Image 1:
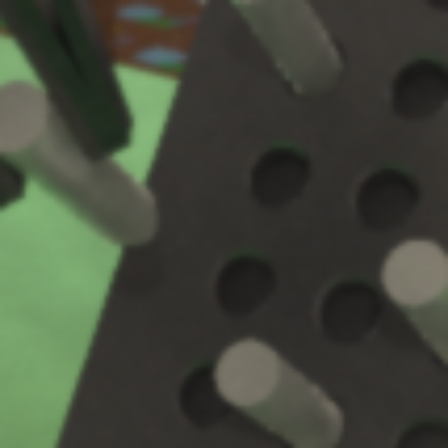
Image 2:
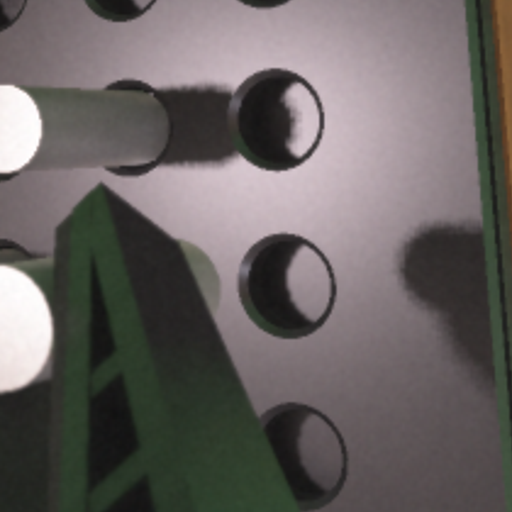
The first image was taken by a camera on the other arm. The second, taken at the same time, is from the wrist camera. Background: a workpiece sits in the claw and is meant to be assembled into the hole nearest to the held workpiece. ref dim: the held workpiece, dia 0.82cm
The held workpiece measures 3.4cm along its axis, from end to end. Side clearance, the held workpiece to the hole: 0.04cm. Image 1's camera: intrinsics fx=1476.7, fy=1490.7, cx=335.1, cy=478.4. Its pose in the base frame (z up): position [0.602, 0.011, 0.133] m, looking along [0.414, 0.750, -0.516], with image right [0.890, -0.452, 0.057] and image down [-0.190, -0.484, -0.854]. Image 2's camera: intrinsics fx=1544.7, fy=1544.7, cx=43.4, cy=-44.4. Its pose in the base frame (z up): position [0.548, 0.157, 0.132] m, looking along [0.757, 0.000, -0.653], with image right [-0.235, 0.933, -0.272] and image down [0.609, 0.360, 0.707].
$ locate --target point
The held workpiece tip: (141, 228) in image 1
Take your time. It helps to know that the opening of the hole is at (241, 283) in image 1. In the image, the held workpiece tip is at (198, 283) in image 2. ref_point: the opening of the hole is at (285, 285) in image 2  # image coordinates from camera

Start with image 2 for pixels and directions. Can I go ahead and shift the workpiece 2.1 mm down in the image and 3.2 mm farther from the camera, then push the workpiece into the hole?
Yes. It's already straight, so go ahead.
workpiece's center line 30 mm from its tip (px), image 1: (30, 132)
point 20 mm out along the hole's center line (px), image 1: (191, 235)
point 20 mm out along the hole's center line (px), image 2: (210, 305)
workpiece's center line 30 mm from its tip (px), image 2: (27, 321)
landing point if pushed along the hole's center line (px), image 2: (309, 258)
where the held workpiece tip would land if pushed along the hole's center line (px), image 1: (219, 296)

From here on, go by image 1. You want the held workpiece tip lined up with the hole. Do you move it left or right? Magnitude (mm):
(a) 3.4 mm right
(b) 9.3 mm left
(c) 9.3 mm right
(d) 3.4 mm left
a

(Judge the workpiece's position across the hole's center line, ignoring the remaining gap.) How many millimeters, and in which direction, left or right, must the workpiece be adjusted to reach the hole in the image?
3.4 mm, right
